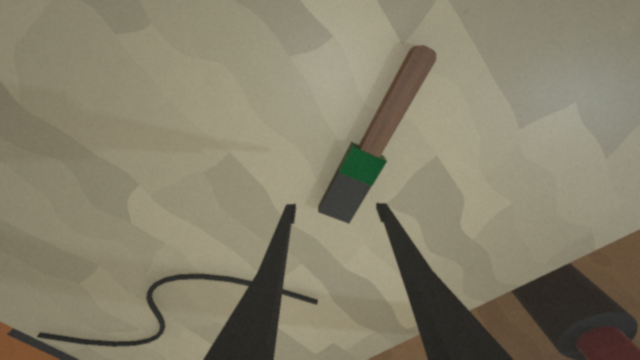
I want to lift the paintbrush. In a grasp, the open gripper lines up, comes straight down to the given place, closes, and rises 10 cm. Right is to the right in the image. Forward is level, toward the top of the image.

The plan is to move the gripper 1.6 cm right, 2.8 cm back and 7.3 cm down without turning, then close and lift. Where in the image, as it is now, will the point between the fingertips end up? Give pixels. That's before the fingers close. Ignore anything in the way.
(347, 189)

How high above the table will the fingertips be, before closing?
0.3 cm

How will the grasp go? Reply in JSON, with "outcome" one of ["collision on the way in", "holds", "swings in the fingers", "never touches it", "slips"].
{"outcome": "holds"}
